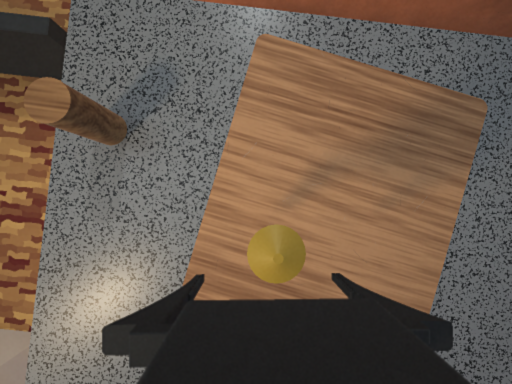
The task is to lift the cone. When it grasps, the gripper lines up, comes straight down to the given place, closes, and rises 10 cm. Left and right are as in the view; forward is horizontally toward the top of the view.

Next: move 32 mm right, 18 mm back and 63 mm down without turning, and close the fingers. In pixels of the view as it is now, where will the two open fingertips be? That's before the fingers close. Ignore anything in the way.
[250, 270] and [339, 269]

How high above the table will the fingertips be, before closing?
11 mm

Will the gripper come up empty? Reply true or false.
true

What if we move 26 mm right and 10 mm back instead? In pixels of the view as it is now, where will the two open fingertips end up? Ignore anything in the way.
[240, 291] and [367, 290]

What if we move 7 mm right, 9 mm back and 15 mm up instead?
[210, 300] and [351, 299]

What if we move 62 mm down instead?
[219, 252] and [308, 251]

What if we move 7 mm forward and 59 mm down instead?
[218, 246] and [309, 245]
